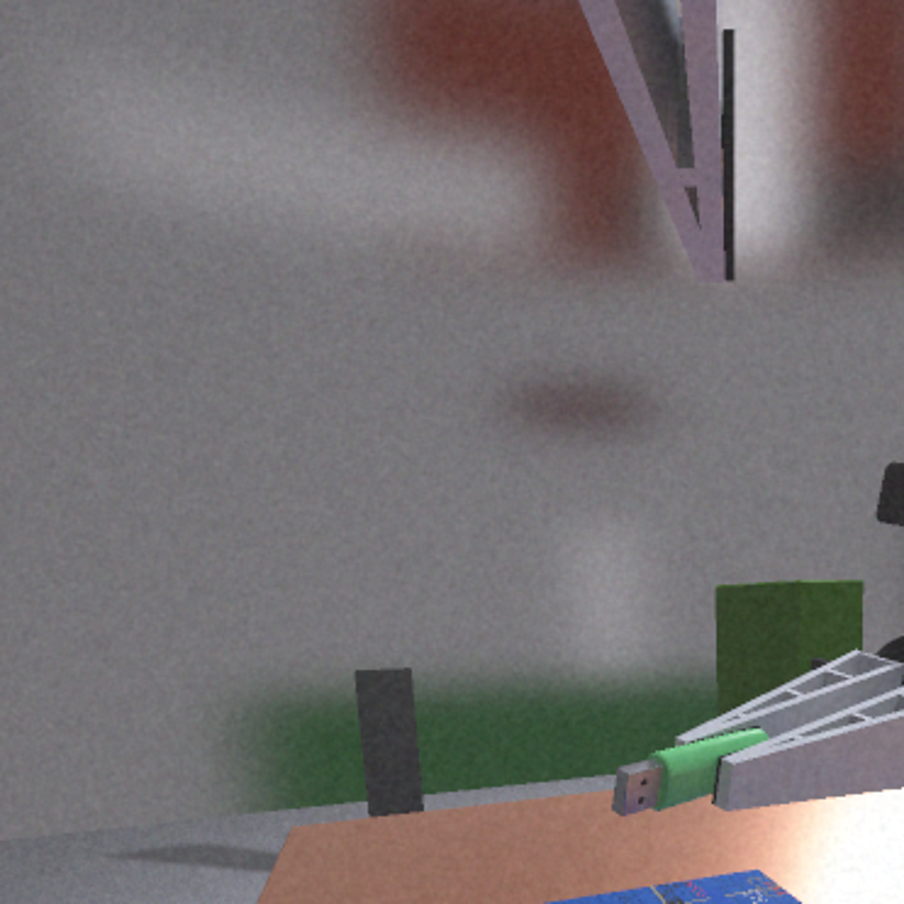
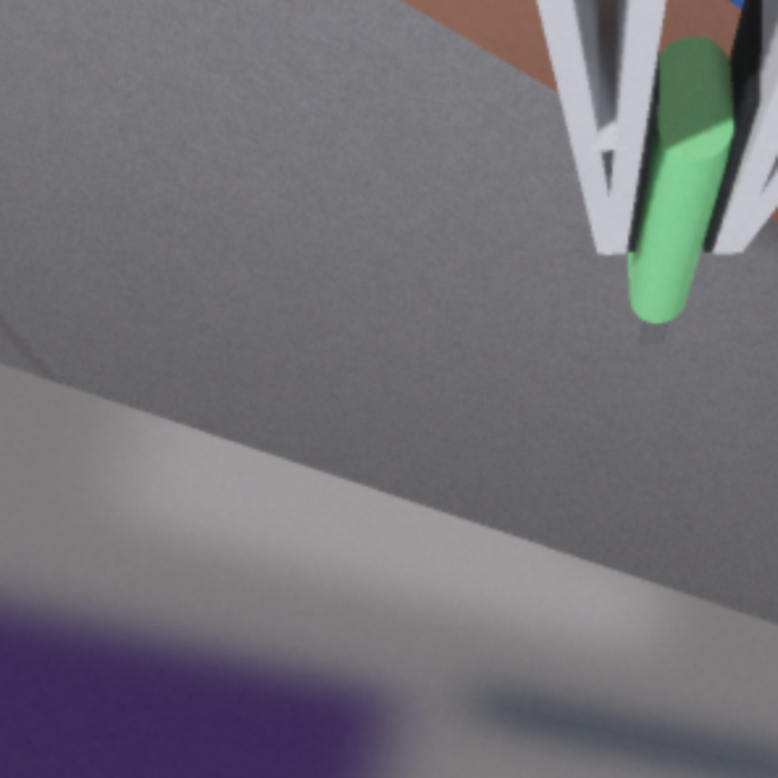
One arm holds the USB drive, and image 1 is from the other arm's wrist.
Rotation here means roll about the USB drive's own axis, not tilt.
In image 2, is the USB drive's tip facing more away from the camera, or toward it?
away

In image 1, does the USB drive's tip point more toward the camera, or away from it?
toward

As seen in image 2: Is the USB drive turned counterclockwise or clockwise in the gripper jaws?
counterclockwise
